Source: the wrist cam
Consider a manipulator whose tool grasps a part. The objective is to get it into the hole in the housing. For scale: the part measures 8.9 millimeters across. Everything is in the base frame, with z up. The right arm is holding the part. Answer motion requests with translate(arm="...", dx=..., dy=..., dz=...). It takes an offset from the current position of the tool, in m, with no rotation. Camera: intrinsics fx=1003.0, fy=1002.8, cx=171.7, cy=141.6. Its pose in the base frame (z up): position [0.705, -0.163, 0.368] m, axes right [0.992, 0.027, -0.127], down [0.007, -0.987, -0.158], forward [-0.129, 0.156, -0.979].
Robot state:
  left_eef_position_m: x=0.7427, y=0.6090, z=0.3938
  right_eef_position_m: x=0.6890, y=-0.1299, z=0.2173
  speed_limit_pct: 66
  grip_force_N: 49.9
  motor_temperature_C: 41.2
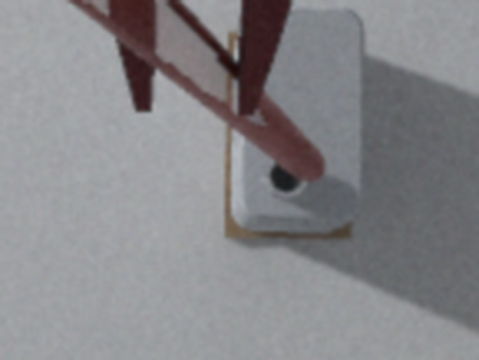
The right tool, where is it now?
x=0.6890, y=-0.1299, z=0.2173
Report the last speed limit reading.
66%
